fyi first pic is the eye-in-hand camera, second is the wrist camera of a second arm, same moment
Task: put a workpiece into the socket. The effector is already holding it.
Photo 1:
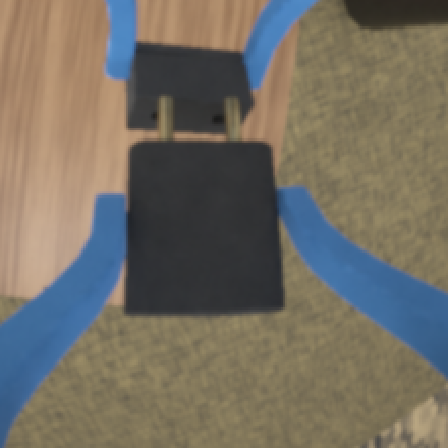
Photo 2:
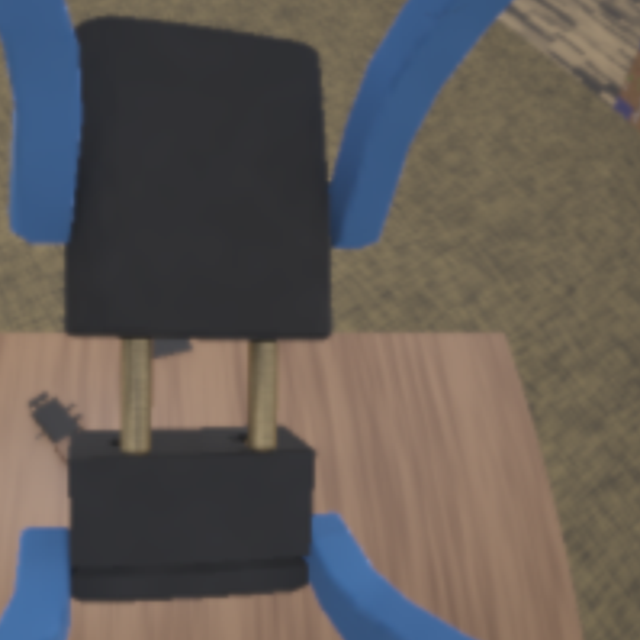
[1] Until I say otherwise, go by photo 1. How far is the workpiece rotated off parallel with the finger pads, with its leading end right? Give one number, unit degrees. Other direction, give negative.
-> 2

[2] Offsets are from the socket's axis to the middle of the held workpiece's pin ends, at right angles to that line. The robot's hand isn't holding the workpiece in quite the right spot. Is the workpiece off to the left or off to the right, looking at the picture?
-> It's off to the right.

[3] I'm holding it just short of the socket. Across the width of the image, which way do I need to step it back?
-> To the left.

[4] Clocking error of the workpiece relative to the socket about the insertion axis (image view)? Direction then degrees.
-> CCW 10 deg

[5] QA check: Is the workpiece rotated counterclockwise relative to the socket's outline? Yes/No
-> Yes

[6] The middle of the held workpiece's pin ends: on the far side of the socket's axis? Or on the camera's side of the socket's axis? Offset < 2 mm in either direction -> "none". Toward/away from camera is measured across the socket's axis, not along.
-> Camera's side

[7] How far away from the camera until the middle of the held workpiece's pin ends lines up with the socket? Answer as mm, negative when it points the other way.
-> 10.6

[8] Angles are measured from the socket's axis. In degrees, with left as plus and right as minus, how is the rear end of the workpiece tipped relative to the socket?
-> +4°

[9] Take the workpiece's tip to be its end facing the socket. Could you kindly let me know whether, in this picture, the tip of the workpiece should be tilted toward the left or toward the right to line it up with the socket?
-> The tip should be tilted toward the left.

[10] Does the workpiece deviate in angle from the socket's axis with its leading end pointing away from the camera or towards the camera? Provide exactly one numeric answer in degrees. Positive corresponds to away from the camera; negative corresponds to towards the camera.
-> -7

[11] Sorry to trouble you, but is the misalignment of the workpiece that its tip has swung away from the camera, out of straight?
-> No
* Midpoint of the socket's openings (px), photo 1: (190, 118)
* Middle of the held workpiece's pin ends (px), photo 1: (198, 98)
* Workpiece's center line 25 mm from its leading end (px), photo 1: (202, 180)
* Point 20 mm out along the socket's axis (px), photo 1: (196, 175)
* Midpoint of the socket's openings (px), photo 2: (186, 439)
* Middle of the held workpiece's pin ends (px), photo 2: (200, 451)
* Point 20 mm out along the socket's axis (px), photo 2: (186, 311)
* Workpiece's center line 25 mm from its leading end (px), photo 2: (201, 274)
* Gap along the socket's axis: 0.9 mm
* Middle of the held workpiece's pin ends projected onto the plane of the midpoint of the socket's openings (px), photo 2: (200, 457)
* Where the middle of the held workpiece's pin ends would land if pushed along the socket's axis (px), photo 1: (198, 96)

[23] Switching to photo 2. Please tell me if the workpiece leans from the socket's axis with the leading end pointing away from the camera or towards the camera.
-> Towards
